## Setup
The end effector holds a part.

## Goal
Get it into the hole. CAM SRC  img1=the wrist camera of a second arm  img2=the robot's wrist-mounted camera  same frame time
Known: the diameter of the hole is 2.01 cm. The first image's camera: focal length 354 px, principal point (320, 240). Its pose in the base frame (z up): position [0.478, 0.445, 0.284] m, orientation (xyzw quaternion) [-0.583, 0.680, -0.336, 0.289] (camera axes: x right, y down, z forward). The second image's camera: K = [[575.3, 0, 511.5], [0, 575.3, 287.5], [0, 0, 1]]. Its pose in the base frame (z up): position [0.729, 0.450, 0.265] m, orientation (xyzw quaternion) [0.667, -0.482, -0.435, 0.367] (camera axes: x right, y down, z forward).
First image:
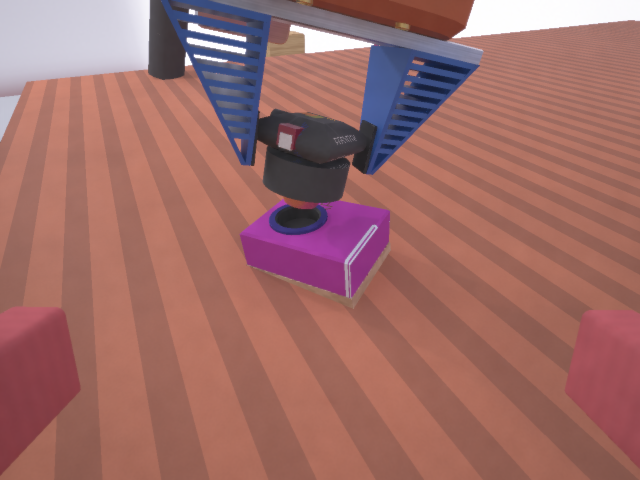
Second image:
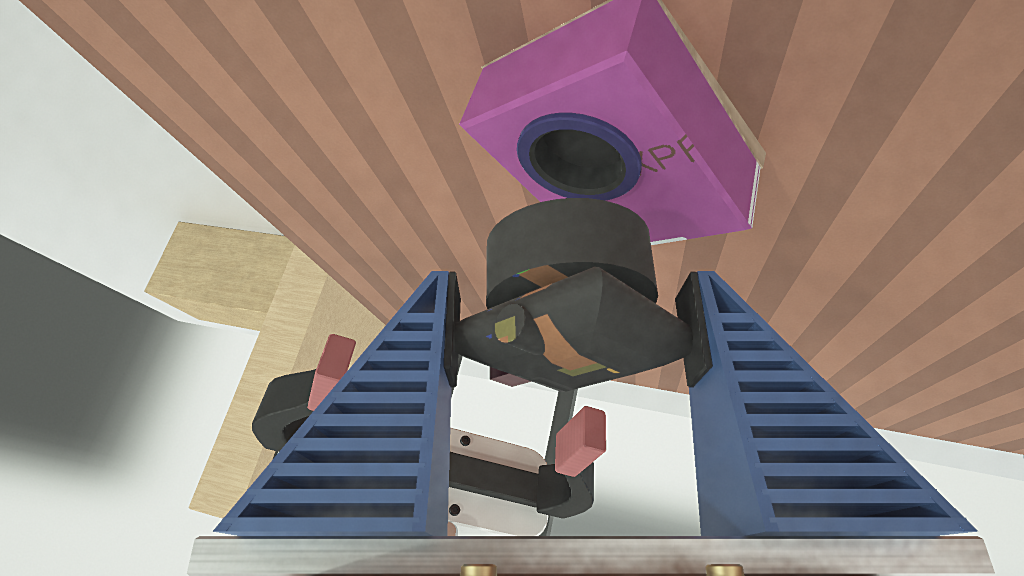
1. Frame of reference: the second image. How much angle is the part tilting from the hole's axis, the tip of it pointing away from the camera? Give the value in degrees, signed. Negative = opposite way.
3

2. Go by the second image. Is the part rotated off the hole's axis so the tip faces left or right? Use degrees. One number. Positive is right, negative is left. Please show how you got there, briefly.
Tip at (565, 217)
30 mm back along its center line: (573, 341)
If it were straight, that would be at (529, 337)
The difference has a component of 43.1 px right
At about 4.92 px/mm, that's 43.1 / 4.92 = 8.8 mm
Its rear end leans asin(8.8 / 30) = 17° that way, so its tip points left
Final answer: -17

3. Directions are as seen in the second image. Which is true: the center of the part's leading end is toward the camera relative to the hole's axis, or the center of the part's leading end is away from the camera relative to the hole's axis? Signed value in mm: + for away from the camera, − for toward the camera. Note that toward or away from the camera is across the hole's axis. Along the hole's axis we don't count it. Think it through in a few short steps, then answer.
The second image: tip at (565, 217), hole at (576, 164)
The first image: tip at (300, 202), hole at (297, 215)
Let g be the gap along the axis, d the offset away from the second image's camera, and s the offset to the right in the second image
s ≈ 1.1 mm
In the second image it looks 11.9 mm out along the axis: 0.79 g + 0.61 d = 11.9
In the first image it looks 5.8 mm out along the axis: 0.86 g - 0.5 d + 0.07 s = 5.8
Solving: g = 10.3 mm, d = 6.2 mm
Final answer: 6.2
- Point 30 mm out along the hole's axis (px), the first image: (289, 155)
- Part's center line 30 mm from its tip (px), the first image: (312, 134)
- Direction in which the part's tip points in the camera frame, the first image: [-0.19, 0.87, 0.45]
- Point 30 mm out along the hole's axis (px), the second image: (541, 280)
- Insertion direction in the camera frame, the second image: [0.28, -0.87, 0.41]
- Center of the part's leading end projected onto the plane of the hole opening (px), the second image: (576, 181)
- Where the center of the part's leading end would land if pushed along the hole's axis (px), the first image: (302, 221)
